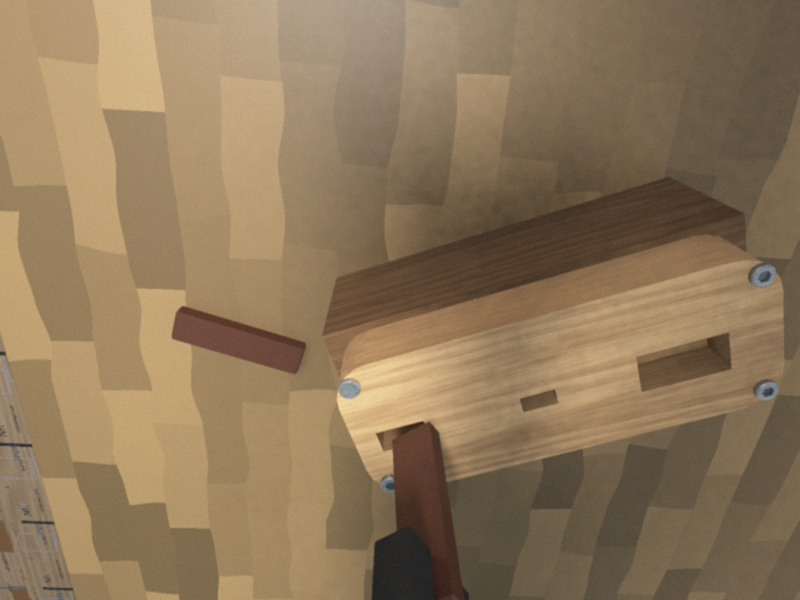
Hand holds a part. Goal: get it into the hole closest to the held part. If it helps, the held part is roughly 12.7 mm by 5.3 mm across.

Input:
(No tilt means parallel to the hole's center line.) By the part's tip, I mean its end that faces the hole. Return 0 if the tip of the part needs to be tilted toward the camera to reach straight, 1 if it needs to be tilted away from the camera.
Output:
1
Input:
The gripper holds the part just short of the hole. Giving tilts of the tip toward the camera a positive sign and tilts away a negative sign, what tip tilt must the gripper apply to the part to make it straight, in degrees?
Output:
-6°
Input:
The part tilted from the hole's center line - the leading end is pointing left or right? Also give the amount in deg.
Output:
left, 2°
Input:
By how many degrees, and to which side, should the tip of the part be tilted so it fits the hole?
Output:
2° to the right
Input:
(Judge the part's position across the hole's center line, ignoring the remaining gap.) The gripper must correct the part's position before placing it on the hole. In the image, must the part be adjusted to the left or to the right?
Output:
To the left
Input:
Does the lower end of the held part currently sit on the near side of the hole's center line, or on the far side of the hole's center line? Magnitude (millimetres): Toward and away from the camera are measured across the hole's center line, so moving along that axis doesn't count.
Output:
near side, 1.1 mm
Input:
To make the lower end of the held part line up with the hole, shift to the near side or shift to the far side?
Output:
far side
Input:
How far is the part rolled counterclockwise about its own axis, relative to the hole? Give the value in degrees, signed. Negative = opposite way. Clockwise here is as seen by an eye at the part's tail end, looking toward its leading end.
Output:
16
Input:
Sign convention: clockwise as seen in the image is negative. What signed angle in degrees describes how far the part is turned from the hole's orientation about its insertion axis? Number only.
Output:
16
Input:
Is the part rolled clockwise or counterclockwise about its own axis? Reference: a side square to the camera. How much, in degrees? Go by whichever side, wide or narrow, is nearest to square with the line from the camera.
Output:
counterclockwise, 28°
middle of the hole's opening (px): (403, 436)
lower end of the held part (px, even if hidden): (415, 433)
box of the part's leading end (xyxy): [396, 422, 434, 445]
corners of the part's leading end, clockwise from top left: (396, 438), (428, 422), (434, 429), (402, 445)
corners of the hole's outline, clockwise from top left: (375, 433), (423, 420), (430, 439), (383, 451)
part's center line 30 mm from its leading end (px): (424, 525)
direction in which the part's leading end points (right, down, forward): [-0.05, -0.53, 0.85]
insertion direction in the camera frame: [-0.01, -0.43, 0.90]
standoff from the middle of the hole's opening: 0.5 mm
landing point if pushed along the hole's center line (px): (415, 432)
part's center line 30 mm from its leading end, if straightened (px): (419, 516)
